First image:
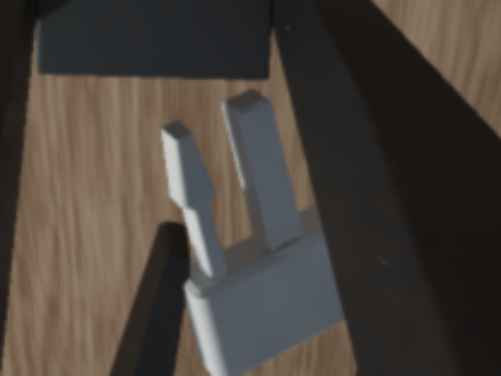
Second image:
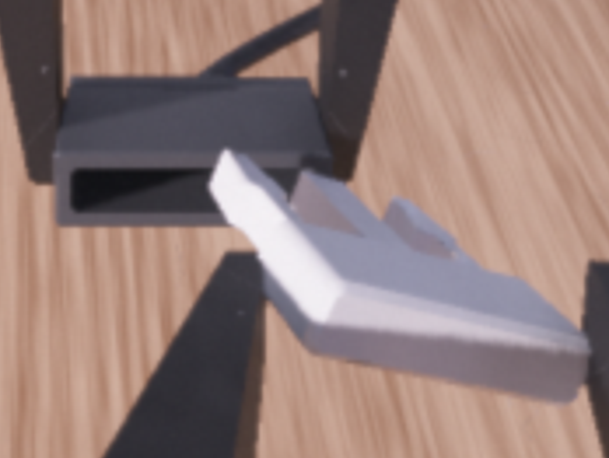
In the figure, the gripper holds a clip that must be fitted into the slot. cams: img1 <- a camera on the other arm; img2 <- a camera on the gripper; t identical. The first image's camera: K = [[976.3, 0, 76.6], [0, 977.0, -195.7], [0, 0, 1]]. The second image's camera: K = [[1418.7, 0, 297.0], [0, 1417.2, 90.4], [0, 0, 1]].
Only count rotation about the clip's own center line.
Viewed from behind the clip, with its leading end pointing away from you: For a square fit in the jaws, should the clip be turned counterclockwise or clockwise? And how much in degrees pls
counterclockwise, 23 degrees
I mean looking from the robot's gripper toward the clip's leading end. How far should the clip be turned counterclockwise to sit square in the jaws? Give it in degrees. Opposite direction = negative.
+23
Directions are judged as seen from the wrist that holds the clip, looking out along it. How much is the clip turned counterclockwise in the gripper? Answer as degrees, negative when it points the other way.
-23
